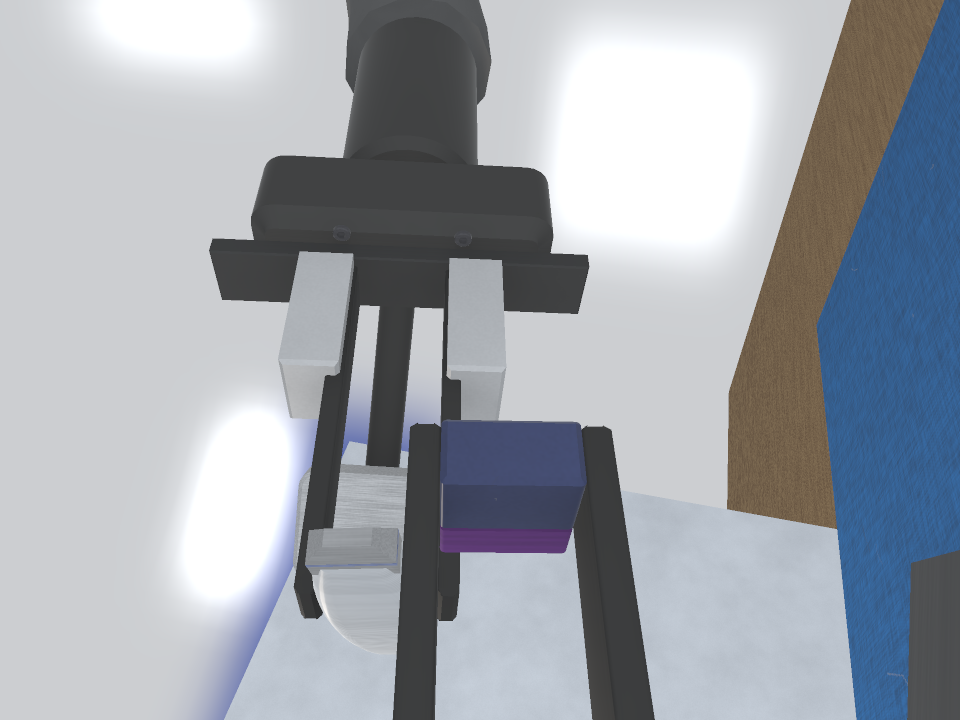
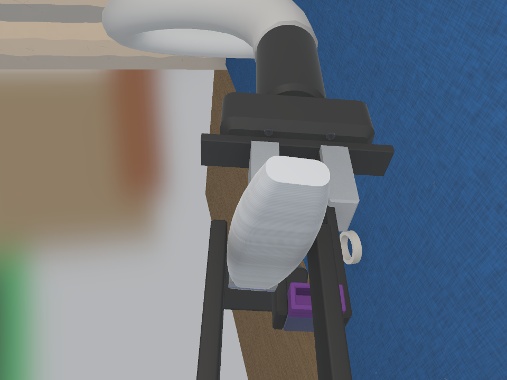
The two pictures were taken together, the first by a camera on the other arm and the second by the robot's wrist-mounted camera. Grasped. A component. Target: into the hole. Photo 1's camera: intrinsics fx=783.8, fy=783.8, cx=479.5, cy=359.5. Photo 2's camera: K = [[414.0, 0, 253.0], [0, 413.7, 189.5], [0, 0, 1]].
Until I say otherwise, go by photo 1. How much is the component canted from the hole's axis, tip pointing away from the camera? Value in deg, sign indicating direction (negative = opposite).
-4
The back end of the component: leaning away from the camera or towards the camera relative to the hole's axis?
away
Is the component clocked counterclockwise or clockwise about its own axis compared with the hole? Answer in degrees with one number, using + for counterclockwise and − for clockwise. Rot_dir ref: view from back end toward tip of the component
0
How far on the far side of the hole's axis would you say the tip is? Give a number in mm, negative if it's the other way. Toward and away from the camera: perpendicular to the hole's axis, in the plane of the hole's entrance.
+2.8
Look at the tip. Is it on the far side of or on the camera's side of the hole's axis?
far side
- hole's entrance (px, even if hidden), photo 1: (502, 523)
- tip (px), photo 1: (347, 537)
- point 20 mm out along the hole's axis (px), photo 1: (495, 570)
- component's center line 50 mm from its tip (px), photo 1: (387, 616)
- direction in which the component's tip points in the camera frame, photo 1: [-0.04, -0.55, -0.83]
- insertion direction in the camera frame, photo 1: [0.04, -0.61, -0.79]
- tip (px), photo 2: (249, 285)
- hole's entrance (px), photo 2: (317, 295)
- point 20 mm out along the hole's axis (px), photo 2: (329, 271)
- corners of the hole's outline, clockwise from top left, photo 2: (295, 286), (338, 288), (340, 305), (296, 303)
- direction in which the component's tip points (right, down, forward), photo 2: [-0.16, 0.56, 0.81]
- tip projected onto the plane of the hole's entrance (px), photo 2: (248, 295)
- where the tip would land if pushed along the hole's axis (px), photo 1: (342, 516)
